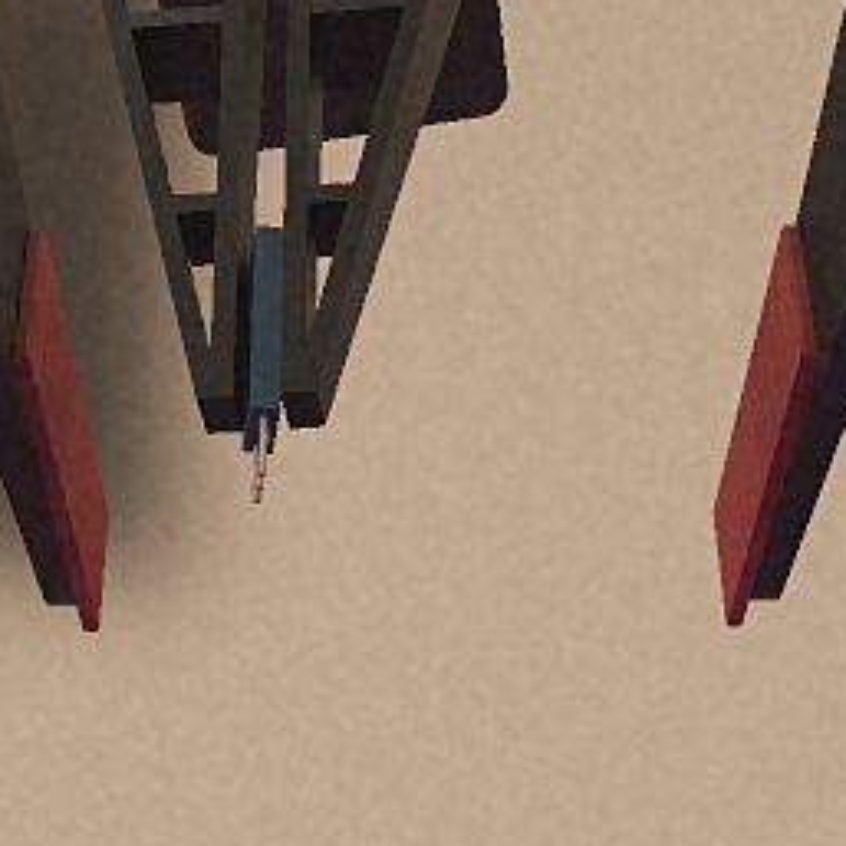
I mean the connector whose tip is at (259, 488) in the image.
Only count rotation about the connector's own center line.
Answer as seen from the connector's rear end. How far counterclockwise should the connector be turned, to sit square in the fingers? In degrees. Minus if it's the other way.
-16
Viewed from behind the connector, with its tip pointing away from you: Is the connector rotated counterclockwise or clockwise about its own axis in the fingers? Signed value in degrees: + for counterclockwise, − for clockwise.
16
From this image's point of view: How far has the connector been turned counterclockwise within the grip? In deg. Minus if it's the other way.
-16
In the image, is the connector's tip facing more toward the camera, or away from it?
toward
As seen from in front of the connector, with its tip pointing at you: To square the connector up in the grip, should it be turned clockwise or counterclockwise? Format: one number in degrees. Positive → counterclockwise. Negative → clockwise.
16
